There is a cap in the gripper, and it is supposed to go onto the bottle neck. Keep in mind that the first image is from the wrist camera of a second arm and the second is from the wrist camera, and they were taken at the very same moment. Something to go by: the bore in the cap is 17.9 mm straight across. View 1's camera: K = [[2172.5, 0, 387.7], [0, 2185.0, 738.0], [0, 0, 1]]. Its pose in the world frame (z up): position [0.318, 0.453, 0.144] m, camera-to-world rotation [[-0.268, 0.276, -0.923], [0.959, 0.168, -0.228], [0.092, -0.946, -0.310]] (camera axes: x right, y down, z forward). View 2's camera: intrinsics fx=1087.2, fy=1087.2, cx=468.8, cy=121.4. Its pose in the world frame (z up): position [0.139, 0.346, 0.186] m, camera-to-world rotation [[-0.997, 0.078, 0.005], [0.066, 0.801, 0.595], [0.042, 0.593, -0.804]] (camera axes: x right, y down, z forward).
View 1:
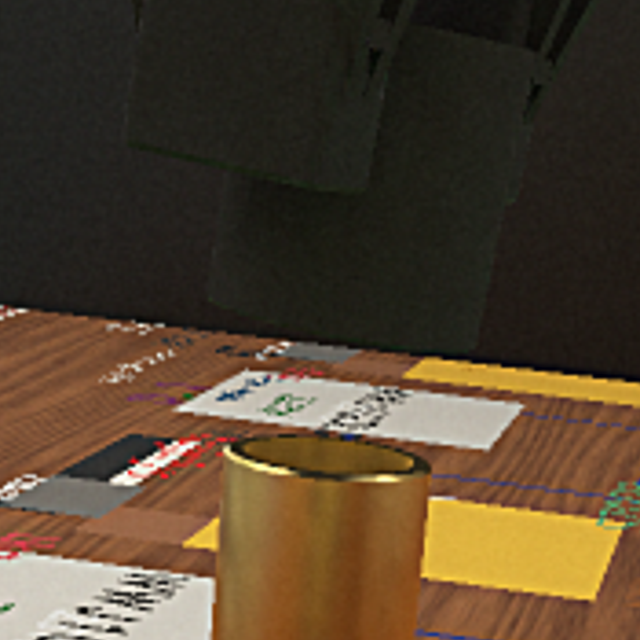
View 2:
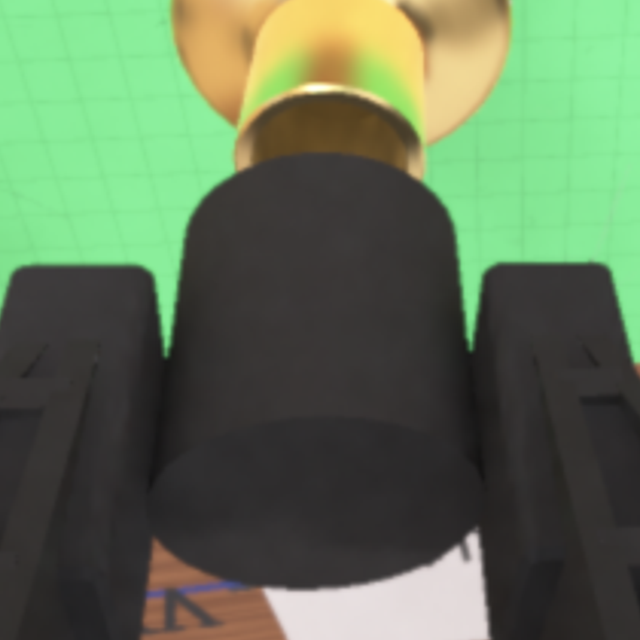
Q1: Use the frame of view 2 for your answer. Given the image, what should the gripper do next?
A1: Tilt the cap's back end 3.6° left and 4.7° toward the camera, pivoting on its leading end. Then guide it straight on.
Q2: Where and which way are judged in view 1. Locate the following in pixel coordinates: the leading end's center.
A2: (340, 323)
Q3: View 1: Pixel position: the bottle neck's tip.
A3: (328, 455)
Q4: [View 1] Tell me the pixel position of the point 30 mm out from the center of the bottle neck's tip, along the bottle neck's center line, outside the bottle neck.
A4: (361, 63)
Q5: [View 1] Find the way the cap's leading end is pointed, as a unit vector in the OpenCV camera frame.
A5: [-0.19, 0.94, 0.29]
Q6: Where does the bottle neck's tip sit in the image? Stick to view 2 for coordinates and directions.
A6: (329, 165)
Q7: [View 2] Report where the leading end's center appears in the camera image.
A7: (322, 248)
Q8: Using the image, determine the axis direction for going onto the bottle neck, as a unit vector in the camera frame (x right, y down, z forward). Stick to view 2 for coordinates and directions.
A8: [-0.04, -0.59, 0.80]
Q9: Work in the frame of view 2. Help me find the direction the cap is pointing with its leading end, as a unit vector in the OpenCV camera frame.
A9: [-0.09, -0.66, 0.74]
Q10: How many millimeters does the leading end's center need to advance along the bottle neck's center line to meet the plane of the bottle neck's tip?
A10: 10.5 mm
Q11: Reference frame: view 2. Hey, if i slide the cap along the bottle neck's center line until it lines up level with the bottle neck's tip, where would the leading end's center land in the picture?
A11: (330, 166)
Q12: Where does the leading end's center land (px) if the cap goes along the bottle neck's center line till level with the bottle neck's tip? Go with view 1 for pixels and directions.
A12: (329, 455)
